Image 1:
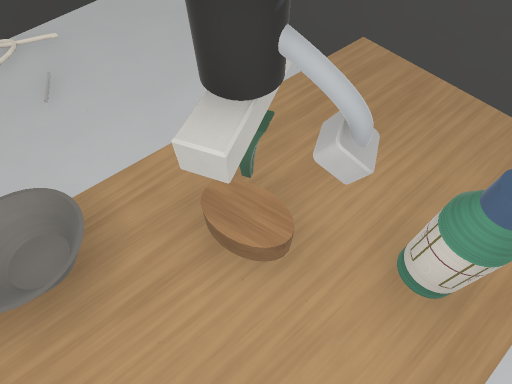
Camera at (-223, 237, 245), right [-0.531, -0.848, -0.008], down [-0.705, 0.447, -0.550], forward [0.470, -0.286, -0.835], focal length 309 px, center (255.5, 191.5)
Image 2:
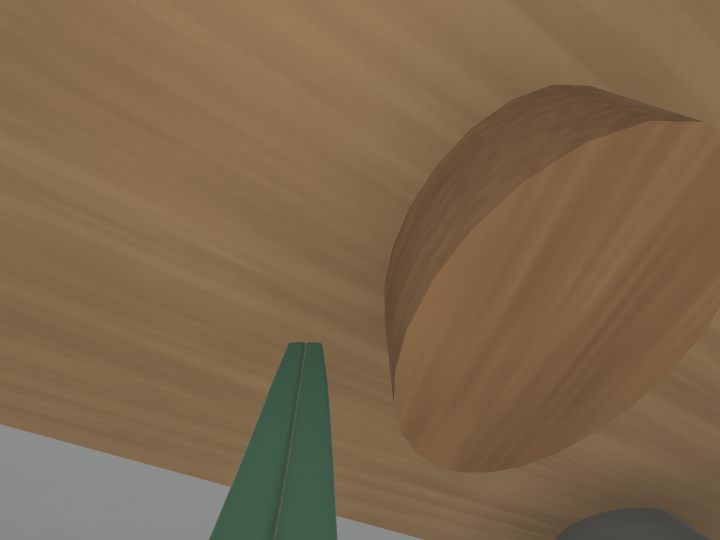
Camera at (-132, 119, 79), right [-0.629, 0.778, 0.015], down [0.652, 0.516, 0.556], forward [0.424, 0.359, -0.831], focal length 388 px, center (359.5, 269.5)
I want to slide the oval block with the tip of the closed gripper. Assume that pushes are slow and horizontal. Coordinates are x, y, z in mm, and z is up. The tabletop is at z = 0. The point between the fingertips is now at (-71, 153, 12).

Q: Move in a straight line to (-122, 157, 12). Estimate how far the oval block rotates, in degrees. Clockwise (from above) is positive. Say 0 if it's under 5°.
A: 25
